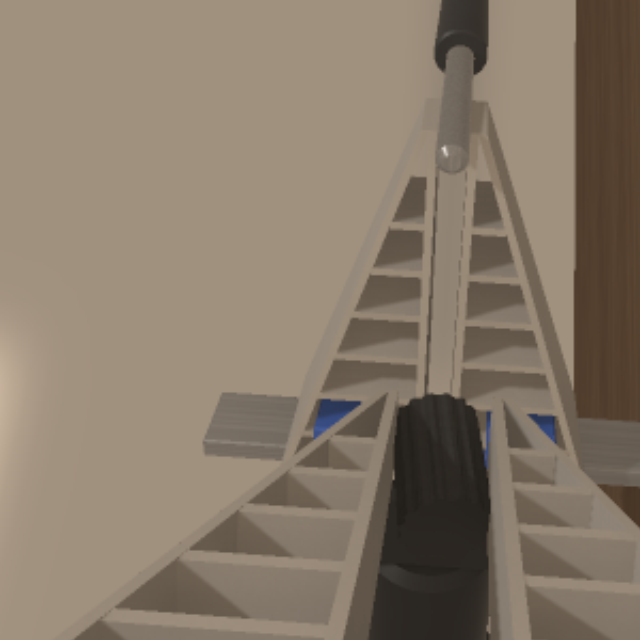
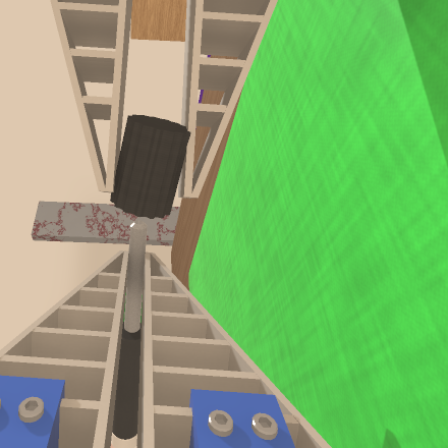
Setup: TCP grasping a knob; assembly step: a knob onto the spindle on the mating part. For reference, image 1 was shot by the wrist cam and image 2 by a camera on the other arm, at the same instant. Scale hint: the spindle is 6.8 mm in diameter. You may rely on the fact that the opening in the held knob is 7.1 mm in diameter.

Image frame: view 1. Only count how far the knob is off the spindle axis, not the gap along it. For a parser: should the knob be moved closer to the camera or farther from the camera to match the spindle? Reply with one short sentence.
It should be moved closer to the camera.
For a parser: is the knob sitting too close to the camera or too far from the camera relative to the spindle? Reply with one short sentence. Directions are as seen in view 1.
It is too far from the camera.
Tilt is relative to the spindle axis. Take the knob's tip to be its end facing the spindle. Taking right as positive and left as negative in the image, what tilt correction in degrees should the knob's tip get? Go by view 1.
9°
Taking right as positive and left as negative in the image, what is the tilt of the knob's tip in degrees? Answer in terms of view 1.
-9°
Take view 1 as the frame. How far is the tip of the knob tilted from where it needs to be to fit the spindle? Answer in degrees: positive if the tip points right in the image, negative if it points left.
-9°
